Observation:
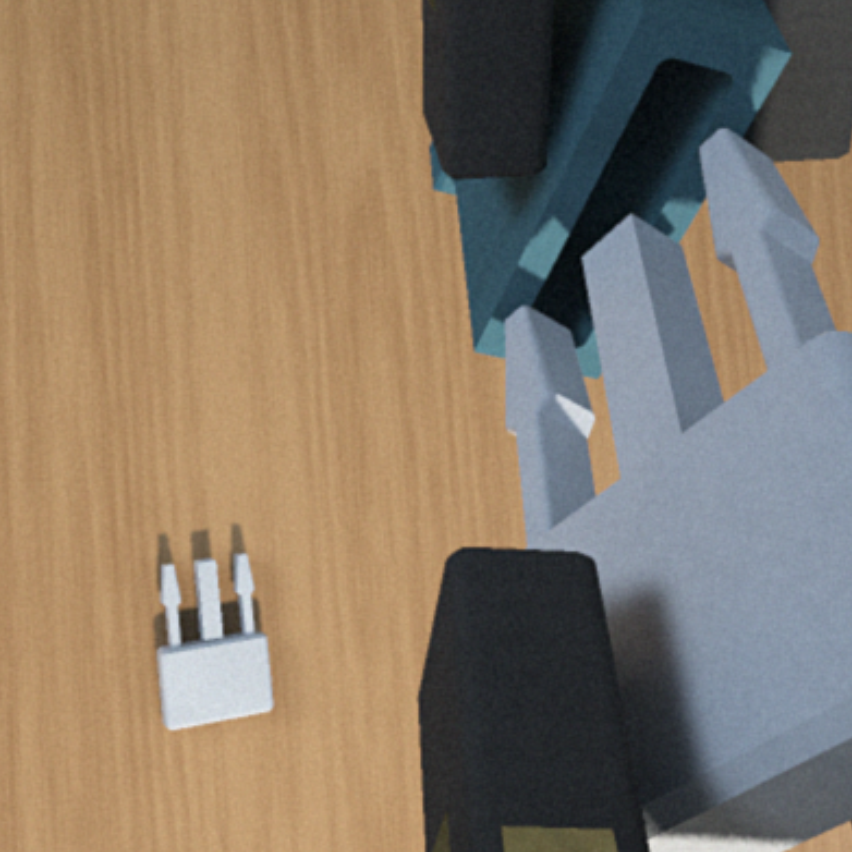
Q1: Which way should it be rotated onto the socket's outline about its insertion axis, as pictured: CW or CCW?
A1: CCW
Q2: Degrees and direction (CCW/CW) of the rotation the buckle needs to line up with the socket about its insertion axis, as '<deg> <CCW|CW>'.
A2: 19 CCW
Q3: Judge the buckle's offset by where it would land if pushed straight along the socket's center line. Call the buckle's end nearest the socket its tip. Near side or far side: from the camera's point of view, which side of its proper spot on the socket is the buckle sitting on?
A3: Far side
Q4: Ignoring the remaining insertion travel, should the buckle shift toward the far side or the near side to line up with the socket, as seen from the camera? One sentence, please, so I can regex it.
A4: It should shift toward the near side.
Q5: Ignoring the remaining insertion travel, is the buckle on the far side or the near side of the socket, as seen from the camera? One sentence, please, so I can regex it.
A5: It is on the far side.
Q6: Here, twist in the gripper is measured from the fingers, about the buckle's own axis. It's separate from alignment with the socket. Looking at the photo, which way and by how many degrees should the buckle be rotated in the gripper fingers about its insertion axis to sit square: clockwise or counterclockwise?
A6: counterclockwise, 31°
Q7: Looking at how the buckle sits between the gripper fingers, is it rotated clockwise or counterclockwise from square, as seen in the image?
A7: Clockwise
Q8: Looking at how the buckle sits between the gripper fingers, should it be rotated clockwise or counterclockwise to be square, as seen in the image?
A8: Counterclockwise
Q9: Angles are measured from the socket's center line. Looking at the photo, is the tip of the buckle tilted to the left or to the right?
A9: To the right.
